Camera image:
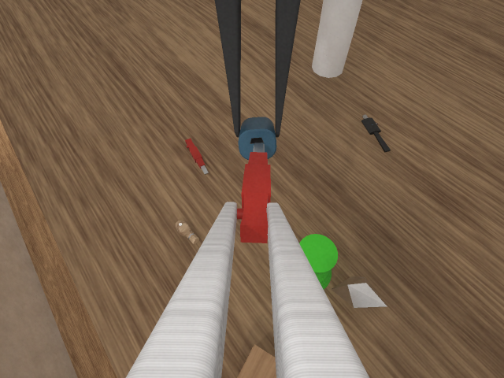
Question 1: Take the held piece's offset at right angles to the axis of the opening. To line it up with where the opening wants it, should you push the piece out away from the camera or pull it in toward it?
Pull in
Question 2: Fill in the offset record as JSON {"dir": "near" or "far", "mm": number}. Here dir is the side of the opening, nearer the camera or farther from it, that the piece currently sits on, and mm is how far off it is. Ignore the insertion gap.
{"dir": "far", "mm": 1}
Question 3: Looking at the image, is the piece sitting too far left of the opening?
No
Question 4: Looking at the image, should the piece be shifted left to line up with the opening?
Yes
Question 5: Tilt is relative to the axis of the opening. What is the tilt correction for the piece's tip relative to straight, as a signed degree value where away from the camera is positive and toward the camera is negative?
+6°
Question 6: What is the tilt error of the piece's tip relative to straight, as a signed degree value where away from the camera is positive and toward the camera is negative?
-6°
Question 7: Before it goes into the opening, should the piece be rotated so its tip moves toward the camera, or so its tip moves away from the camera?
It should be rotated so its tip moves away from the camera.
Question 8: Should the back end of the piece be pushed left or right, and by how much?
Right, 2°
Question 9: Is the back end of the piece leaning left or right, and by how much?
Left, 2°
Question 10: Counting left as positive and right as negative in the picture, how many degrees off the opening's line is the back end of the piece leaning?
2°
